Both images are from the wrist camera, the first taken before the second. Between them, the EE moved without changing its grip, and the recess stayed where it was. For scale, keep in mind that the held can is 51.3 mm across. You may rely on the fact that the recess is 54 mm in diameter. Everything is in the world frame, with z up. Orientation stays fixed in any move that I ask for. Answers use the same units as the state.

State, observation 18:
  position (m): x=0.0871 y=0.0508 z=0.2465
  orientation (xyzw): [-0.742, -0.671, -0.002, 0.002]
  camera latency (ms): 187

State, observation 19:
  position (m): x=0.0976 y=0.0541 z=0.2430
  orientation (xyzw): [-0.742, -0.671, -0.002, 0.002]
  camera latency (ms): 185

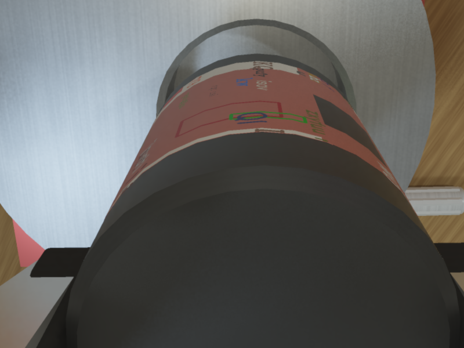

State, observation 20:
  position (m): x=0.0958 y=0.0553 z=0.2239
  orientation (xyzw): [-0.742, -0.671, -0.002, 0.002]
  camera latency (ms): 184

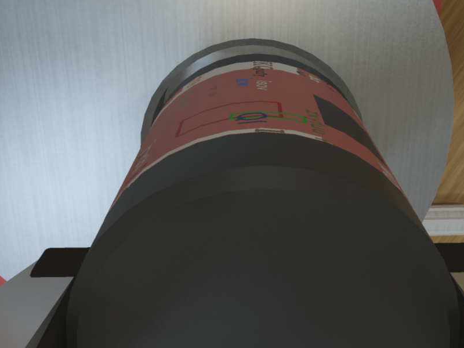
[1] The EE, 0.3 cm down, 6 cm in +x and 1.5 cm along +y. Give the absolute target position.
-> x=0.1558 y=0.0703 z=0.2209

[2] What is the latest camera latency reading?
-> 184 ms
